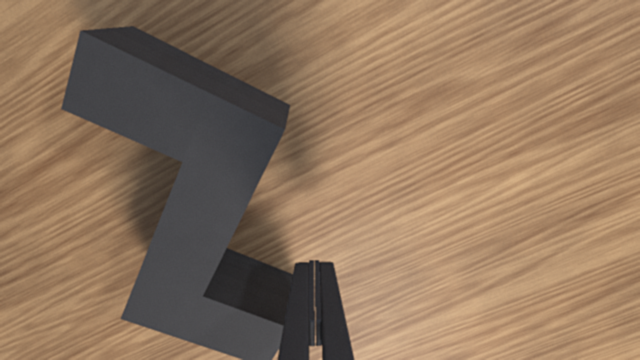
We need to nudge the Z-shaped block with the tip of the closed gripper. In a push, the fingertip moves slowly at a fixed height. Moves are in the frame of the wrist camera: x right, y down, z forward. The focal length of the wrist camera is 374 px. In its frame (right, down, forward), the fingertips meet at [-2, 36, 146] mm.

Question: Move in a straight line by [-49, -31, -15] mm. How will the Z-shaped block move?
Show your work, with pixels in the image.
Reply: The push goes from [314, 271] to [173, 192].
In the image, it goes mostly left.
The center of mass is at [205, 211]. Projected to the push's height, it's at [198, 226].
The push's line passes above the center of mass.
Pushing left, above the center of mass, turns it counterclockwise.
Answer: It slides, and turns counterclockwise by about 20° (seen from above).
